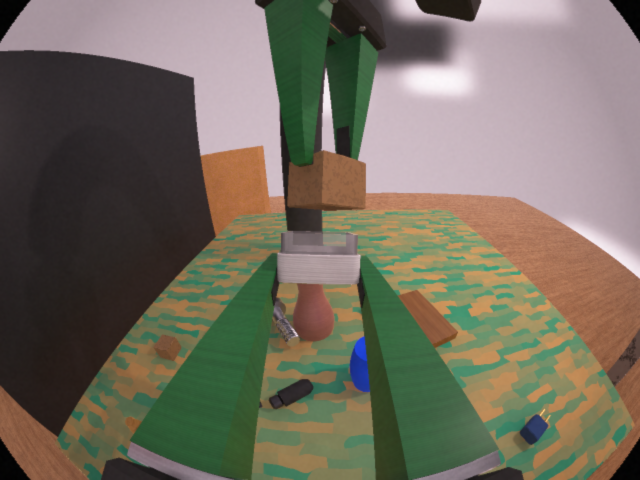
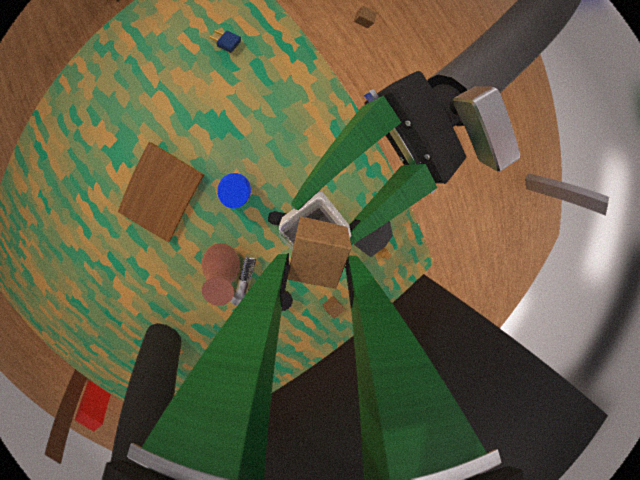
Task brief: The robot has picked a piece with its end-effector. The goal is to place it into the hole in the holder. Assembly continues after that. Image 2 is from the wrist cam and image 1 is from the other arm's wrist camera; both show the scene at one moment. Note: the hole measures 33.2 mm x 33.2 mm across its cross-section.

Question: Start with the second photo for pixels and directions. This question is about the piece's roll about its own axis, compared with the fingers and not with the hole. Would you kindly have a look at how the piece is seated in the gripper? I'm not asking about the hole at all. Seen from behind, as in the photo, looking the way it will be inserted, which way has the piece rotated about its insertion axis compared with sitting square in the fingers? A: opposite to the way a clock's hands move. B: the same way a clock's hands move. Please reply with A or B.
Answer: B
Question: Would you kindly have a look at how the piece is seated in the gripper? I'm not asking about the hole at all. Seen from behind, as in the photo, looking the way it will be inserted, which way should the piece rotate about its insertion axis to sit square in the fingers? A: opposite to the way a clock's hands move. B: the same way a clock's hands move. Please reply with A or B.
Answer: A
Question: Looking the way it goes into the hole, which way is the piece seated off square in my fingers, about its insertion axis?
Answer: Clockwise
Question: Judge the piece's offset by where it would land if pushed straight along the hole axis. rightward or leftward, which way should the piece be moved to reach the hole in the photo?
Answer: leftward
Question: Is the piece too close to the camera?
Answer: Yes.
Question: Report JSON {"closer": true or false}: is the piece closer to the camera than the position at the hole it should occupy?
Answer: {"closer": true}
